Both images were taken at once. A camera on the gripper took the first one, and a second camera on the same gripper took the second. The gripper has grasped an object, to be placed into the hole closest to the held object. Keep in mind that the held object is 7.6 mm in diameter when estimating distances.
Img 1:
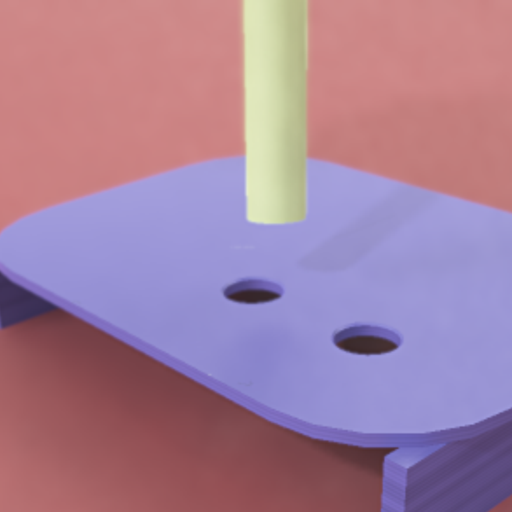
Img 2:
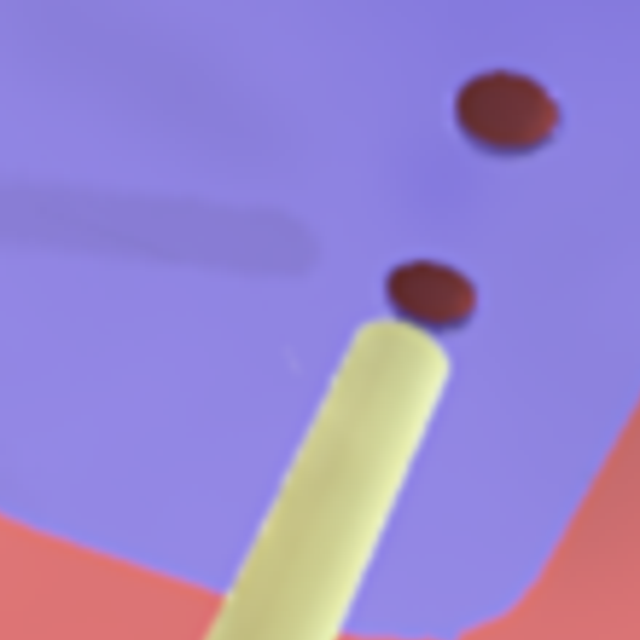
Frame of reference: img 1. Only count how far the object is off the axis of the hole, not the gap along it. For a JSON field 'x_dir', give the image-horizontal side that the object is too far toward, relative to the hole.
right

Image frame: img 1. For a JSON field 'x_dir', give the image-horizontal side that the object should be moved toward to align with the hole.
left

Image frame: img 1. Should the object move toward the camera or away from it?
away

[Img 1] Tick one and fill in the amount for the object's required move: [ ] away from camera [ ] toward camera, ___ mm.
Away from camera, 1.3 mm

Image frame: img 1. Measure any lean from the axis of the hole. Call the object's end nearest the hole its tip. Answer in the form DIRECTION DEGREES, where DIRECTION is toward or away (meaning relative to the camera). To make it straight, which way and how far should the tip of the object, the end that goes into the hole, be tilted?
away 10

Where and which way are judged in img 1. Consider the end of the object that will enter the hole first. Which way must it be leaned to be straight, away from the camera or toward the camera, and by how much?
Away from the camera, 10°

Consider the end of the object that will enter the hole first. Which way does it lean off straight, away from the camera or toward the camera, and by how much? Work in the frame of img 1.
Toward the camera, 10°
